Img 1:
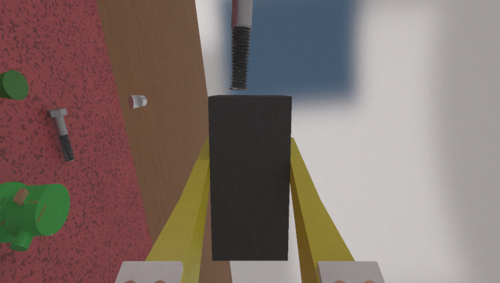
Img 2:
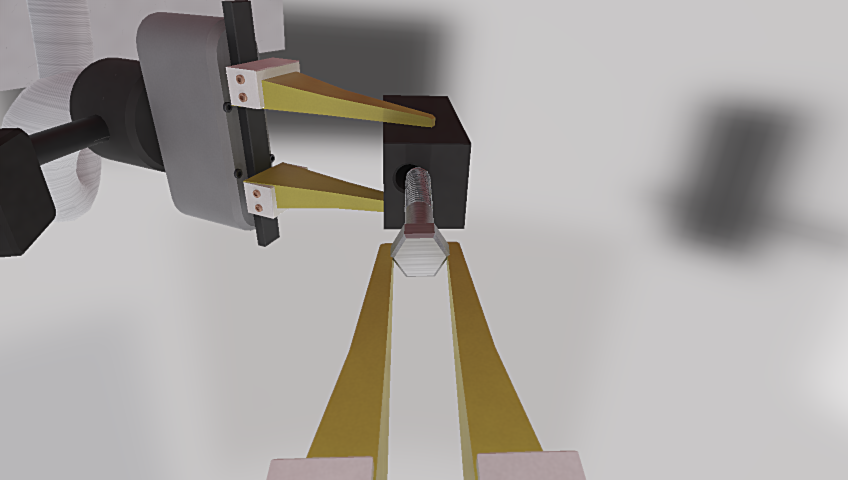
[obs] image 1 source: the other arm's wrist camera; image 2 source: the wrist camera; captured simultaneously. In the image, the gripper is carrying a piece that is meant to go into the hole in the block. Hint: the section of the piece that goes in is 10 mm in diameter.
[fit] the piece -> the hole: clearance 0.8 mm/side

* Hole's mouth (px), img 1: [241, 95]
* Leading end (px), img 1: [238, 89]
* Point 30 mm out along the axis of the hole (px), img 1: [240, 31]
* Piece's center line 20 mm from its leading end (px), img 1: [240, 47]
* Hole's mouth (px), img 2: [409, 178]
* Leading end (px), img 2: [417, 178]
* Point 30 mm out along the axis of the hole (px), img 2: [413, 210]
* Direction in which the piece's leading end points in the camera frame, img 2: [-0.02, -0.53, 0.85]
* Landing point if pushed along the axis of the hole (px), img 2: [417, 175]
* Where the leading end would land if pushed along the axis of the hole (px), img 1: [238, 95]
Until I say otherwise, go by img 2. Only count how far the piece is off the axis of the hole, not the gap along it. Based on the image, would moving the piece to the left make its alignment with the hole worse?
No
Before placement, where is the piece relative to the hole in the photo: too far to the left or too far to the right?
It's too far to the right.
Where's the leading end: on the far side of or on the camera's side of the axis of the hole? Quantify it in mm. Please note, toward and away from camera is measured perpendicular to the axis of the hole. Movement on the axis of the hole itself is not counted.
0.8 mm to the camera's side
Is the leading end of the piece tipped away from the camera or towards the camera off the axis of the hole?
Towards
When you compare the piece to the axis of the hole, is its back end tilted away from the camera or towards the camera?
Away
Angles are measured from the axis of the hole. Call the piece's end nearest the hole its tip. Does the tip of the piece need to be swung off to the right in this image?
No.
